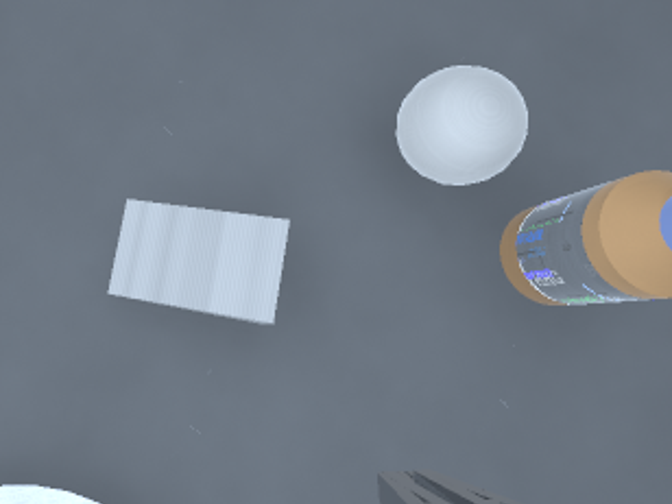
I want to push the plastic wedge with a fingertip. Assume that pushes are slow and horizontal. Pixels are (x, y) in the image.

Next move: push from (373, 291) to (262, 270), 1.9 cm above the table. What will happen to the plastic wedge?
It slides along with almost no turn.
